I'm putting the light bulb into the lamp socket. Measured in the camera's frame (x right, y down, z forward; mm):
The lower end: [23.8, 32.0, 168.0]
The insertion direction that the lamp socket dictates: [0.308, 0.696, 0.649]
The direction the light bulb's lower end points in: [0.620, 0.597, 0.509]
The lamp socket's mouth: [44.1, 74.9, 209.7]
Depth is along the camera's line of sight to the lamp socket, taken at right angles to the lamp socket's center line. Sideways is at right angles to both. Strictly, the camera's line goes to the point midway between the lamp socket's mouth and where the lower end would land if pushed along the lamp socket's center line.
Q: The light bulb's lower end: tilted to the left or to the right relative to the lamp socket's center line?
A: Right
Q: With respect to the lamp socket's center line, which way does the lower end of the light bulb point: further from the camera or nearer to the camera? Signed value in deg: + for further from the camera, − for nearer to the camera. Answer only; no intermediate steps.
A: -6
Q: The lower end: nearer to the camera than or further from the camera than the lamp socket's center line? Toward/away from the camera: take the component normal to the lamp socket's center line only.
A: Nearer
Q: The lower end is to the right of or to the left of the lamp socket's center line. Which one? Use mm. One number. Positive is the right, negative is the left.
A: -1.1
